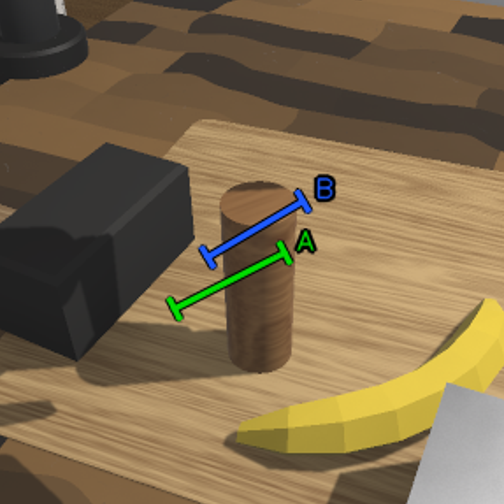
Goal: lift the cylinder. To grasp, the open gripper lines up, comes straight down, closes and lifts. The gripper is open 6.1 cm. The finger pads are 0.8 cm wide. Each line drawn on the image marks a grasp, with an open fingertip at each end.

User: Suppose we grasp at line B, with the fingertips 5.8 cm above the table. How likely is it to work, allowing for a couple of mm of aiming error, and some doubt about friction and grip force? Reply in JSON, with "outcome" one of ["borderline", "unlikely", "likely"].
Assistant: {"outcome": "unlikely"}
